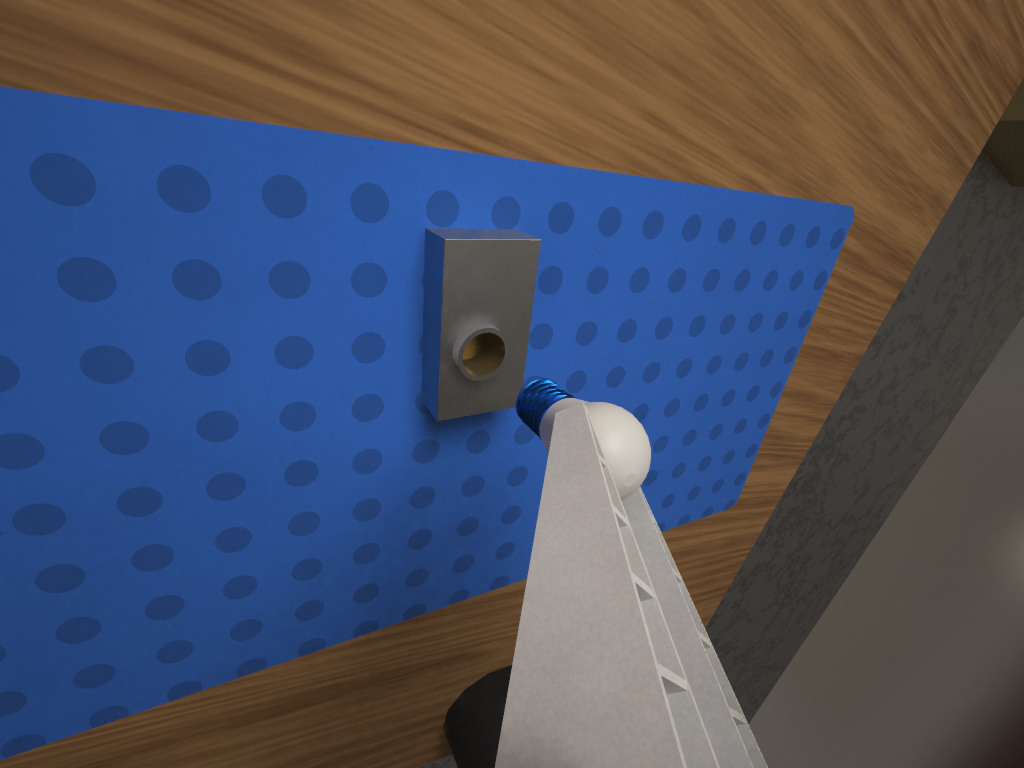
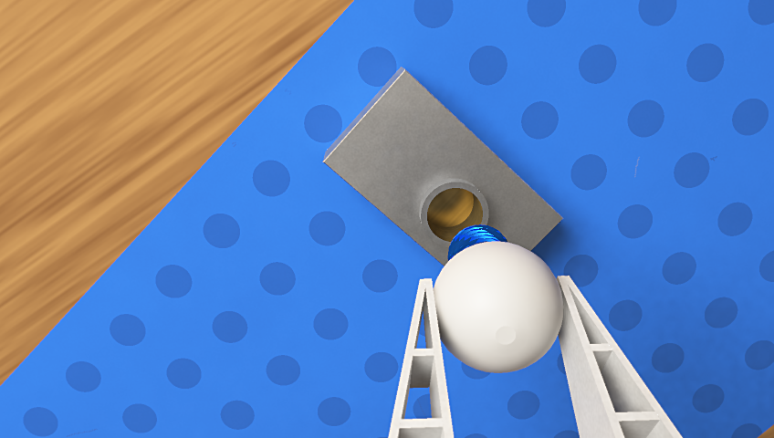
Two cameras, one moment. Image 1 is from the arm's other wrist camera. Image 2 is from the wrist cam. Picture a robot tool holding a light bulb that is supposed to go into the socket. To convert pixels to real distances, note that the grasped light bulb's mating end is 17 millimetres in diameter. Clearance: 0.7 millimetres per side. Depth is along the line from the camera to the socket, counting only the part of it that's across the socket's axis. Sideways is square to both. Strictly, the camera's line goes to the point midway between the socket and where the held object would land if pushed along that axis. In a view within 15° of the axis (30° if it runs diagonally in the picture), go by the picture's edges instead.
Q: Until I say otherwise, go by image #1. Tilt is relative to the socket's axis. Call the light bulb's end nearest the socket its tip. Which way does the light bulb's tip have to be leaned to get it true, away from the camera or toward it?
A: Toward
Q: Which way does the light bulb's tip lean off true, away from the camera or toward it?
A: Away
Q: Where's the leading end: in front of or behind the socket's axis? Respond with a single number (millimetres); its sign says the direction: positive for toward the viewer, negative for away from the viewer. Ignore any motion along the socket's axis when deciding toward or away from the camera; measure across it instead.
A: -0.5
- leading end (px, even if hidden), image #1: (536, 400)
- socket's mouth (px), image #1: (484, 354)
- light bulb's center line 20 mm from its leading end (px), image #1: (569, 427)
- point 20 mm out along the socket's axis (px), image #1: (508, 376)
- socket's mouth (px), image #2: (454, 215)
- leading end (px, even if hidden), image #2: (478, 253)
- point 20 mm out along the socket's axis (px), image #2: (465, 233)
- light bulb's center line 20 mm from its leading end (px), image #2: (487, 280)
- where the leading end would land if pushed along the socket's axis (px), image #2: (456, 214)
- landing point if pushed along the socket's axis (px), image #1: (485, 355)
